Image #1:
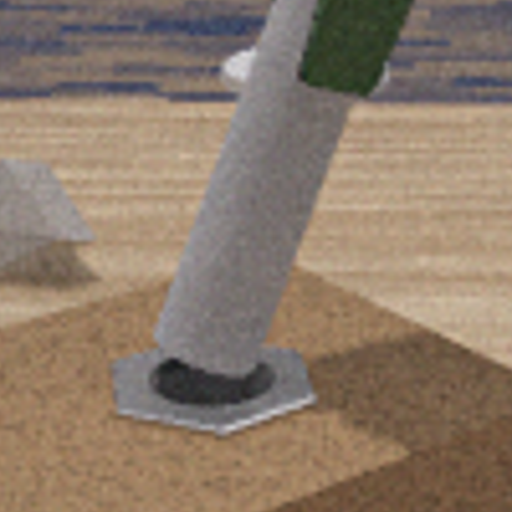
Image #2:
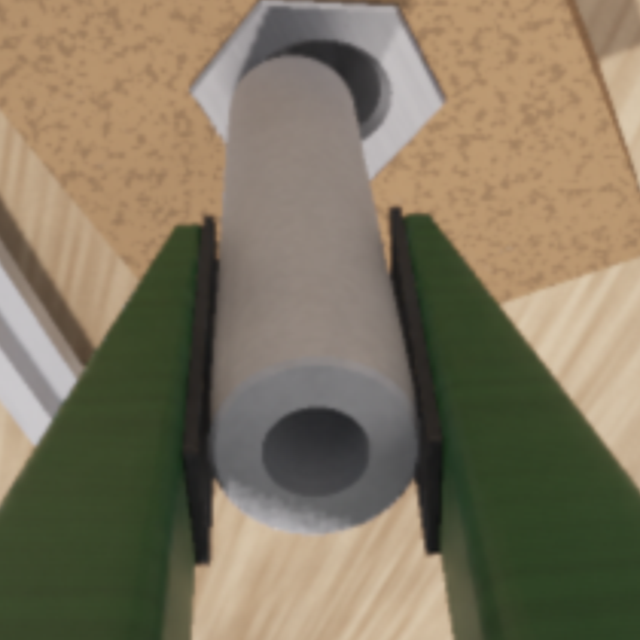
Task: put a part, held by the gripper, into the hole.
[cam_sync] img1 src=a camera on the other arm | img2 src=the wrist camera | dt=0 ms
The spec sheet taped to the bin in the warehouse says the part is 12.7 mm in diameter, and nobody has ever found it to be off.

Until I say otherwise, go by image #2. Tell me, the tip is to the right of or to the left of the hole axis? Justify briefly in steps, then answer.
Tip at [291, 116], hole at [318, 98]
Gap along the axis ≈ 2.3 mm
Pushed straight in, it lands at [291, 101]
Its miss has a component of 28.0 px left
Scale that way ≈ 9.83 px/mm
Offset = 28.0 / 9.83 = 2.8 mm
Answer: left
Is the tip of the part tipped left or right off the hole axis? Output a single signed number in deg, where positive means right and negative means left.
-1
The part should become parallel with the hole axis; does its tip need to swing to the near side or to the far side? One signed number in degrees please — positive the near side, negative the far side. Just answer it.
+20
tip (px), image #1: [204, 350]
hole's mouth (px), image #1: [211, 378]
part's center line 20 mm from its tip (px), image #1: [261, 195]
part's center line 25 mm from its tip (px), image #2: [298, 214]
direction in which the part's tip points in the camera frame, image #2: [-0.05, -0.44, 0.90]
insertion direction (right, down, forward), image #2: [-0.05, -0.72, 0.69]
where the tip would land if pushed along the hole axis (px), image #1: [204, 368]
